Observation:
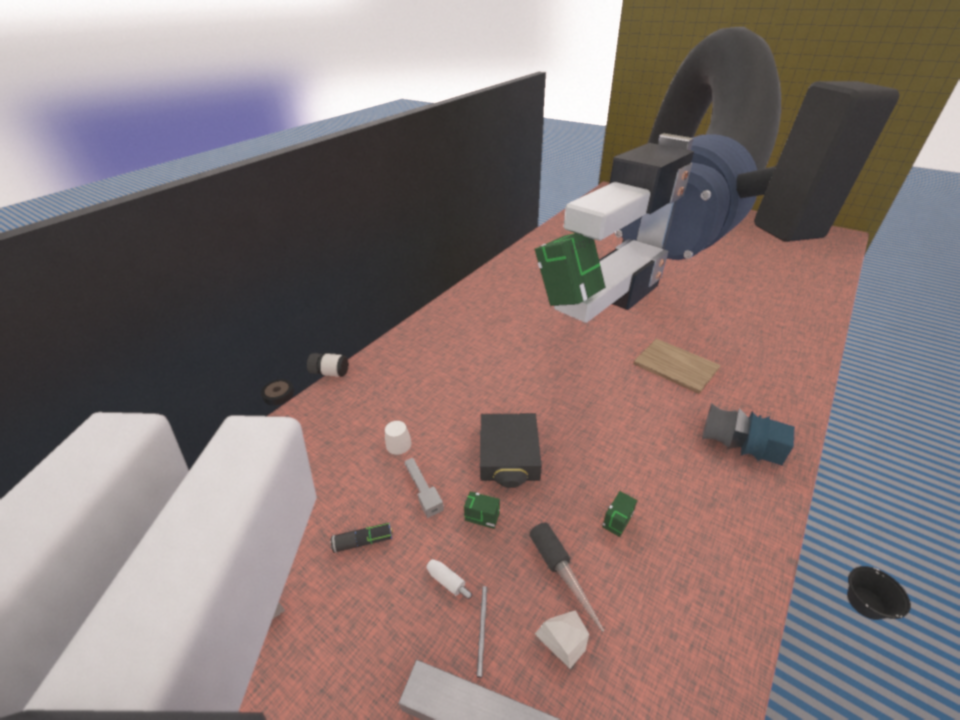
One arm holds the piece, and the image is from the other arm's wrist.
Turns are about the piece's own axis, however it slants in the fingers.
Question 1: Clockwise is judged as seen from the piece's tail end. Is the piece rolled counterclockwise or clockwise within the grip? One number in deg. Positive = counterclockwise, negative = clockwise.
-26
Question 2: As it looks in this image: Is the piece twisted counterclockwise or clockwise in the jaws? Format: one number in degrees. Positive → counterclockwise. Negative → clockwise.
26
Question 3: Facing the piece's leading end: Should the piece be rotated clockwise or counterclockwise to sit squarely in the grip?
Clockwise
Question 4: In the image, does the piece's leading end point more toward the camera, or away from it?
Toward
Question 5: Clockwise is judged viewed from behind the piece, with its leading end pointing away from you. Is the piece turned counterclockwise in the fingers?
No
